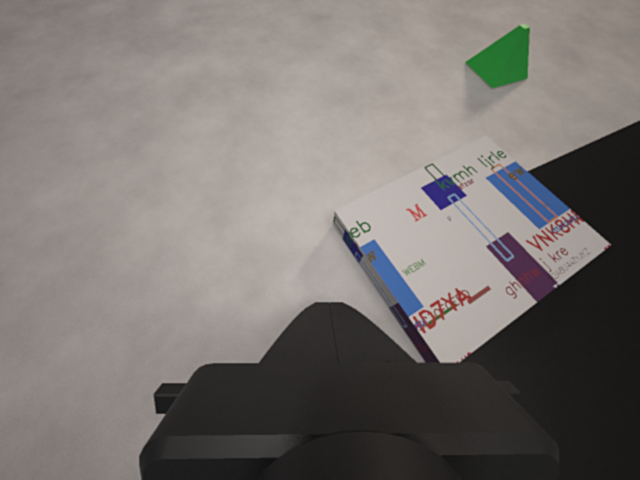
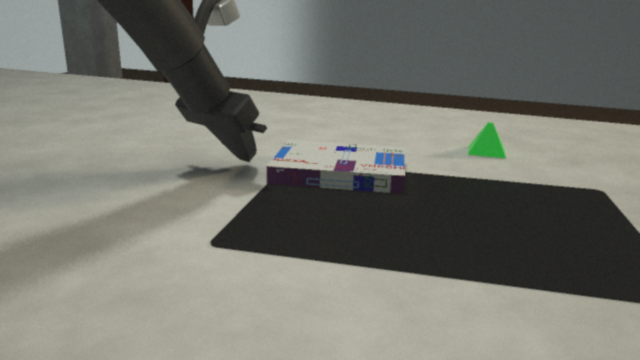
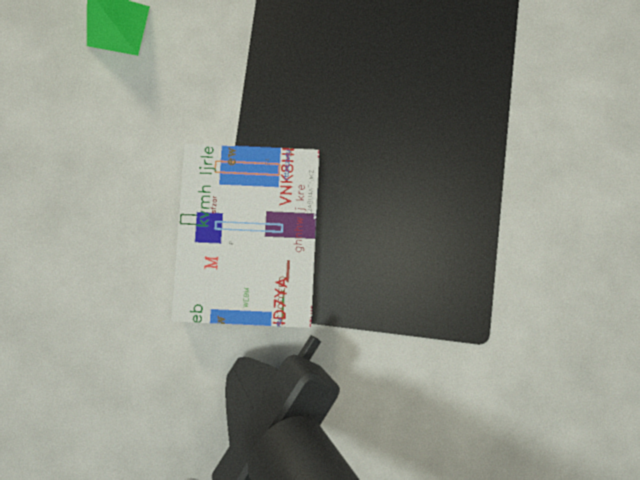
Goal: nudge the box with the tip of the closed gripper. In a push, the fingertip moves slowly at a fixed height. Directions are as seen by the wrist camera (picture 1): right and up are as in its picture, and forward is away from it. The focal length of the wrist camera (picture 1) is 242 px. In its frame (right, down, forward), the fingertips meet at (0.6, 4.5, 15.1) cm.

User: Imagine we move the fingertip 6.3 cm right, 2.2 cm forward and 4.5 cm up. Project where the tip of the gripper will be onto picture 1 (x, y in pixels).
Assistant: (415, 240)

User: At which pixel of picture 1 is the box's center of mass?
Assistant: (462, 233)

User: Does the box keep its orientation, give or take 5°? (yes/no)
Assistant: no
